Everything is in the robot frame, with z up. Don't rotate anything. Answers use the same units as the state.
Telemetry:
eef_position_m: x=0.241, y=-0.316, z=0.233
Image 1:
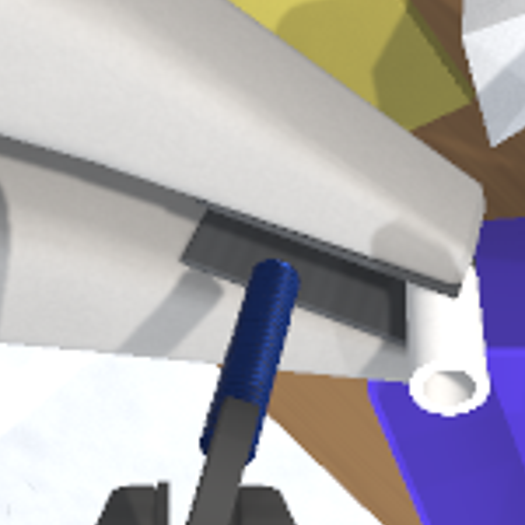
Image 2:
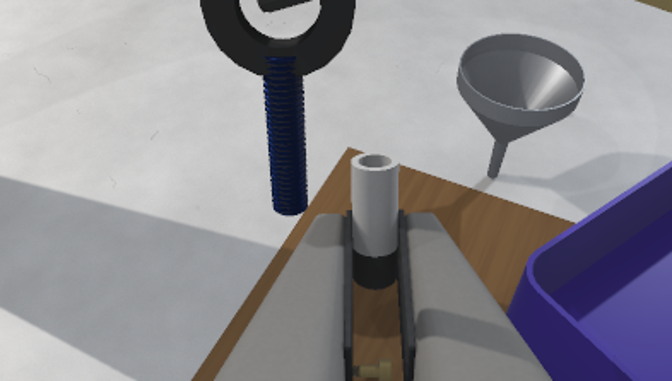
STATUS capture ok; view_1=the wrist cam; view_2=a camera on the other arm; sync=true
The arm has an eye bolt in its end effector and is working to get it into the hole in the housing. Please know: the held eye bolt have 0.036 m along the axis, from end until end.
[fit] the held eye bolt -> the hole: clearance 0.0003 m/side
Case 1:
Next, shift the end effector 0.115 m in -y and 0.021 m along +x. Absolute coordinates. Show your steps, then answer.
Now at x=0.241, y=-0.316, z=0.233
Move by x=0.021, y=-0.115, z=0.000
x: 0.241 + 0.021 = 0.262
y: -0.316 - 0.115 = -0.431
z: 0.233 + 0.000 = 0.233
So: x=0.262, y=-0.431, z=0.233
